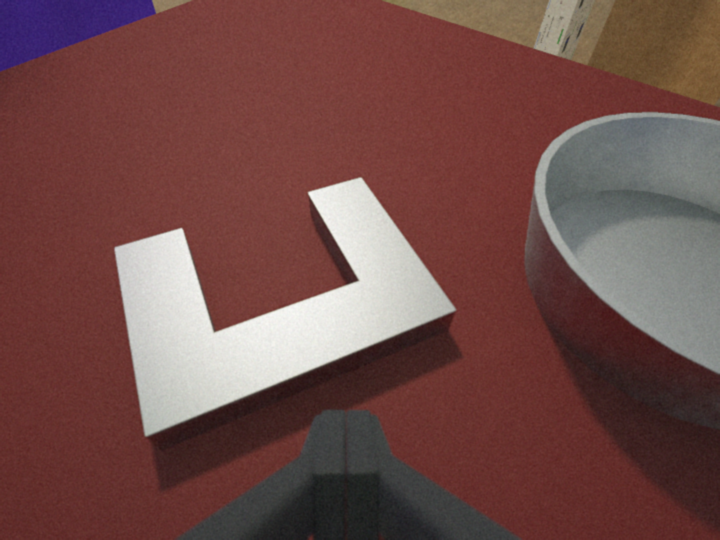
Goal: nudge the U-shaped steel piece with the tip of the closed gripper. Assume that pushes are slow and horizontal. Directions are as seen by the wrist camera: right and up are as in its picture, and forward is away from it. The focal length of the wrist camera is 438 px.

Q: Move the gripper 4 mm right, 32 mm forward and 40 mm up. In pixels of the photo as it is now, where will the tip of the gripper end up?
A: (359, 295)

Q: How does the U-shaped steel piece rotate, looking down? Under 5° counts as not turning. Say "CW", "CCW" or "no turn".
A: CCW
